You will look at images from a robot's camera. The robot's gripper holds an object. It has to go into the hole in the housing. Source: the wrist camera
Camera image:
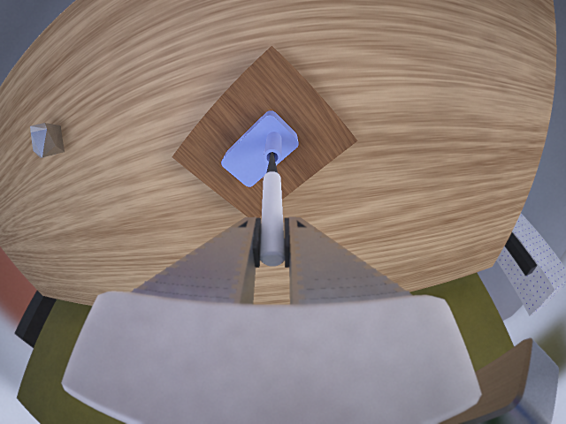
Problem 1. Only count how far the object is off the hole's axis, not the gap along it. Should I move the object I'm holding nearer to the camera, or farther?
I should move it farther.
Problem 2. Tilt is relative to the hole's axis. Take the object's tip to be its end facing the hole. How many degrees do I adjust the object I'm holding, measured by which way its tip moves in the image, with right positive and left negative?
3°
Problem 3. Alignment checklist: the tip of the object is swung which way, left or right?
left
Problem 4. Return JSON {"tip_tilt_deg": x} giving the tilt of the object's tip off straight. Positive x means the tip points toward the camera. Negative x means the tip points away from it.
{"tip_tilt_deg": 5}
